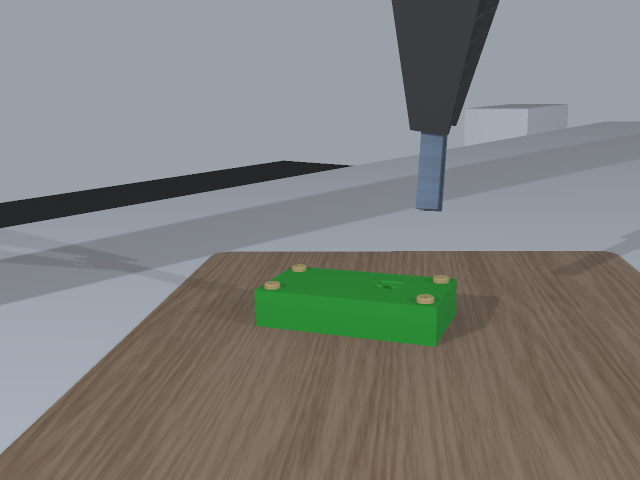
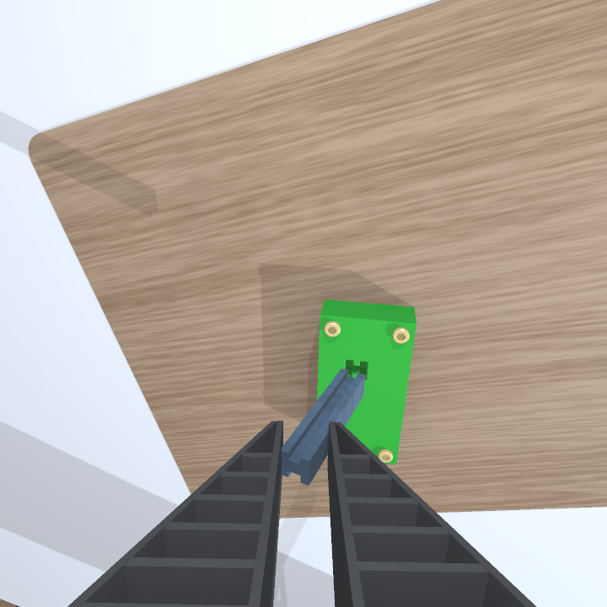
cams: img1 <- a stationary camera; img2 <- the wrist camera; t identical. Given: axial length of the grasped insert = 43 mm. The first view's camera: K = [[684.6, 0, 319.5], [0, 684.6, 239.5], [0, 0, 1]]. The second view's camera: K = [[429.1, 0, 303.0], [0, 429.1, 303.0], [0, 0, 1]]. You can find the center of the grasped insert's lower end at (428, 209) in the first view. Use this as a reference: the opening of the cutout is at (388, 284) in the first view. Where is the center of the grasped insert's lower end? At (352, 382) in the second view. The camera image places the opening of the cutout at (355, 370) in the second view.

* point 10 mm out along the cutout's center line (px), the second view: (354, 384)
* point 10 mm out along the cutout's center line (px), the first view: (388, 261)
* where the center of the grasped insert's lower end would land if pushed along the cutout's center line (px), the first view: (428, 288)

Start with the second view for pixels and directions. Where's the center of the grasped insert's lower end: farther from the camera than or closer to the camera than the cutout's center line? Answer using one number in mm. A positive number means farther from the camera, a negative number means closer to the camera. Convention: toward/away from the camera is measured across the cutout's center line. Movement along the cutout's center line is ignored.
-16.8

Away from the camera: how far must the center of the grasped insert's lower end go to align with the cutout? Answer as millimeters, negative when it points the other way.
16.8
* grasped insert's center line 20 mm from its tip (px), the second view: (329, 415)
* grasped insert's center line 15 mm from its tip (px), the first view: (431, 172)
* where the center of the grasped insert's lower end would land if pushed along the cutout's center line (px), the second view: (357, 336)

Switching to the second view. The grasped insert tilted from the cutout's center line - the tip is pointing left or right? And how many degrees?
17° right

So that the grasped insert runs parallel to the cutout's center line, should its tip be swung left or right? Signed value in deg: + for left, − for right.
17
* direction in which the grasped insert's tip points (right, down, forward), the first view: [-0.08, 1.00, -0.04]

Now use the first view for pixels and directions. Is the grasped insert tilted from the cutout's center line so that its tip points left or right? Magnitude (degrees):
4° left
